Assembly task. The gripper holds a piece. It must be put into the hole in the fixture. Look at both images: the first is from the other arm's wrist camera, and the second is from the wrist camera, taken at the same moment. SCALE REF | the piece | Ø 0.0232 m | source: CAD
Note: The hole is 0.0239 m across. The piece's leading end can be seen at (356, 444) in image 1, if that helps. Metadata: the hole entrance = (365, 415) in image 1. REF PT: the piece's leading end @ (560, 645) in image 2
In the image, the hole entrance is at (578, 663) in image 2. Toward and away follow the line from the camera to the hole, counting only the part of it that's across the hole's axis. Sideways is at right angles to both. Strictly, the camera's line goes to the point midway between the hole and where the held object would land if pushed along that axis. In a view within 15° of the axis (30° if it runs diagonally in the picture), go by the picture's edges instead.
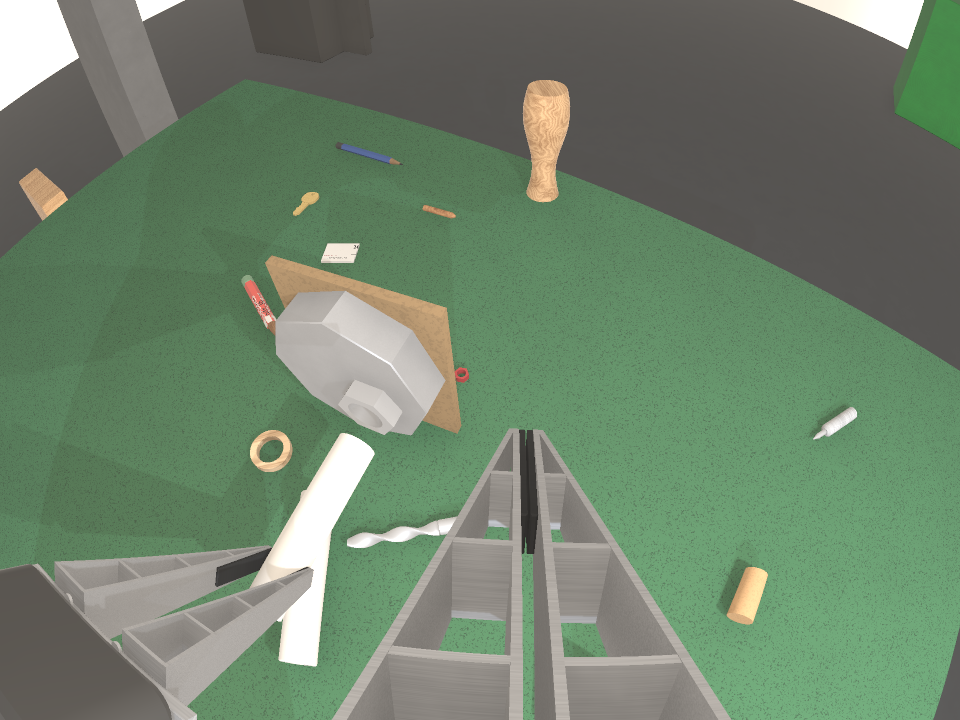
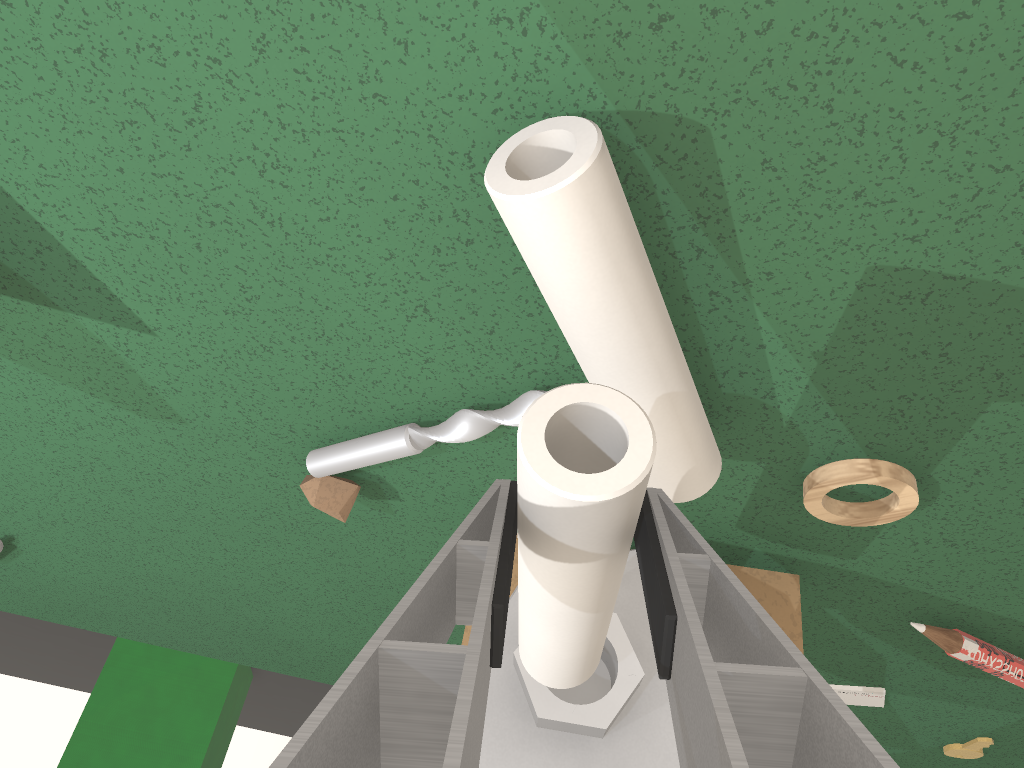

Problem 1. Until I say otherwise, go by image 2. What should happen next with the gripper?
Shift the piece 0.0061 m to the right and 0.0025 m away from the viewer. Then slide it straight in.

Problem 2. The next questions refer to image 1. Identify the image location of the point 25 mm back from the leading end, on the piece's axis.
(335, 480)

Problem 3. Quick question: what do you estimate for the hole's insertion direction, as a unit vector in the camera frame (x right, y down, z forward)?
[0.40, -0.75, 0.52]

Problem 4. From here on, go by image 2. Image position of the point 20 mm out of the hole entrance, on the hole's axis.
(583, 642)

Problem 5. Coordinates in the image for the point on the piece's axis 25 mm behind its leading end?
(564, 615)

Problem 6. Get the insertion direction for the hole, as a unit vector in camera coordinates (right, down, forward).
[0.00, 0.59, 0.81]

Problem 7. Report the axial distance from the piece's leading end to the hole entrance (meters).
0.0199

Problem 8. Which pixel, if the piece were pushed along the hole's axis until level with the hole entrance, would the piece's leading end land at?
(557, 666)

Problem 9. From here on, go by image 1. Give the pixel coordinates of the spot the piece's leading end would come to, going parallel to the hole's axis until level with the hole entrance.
(373, 417)

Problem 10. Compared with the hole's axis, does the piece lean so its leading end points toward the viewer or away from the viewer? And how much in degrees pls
0°
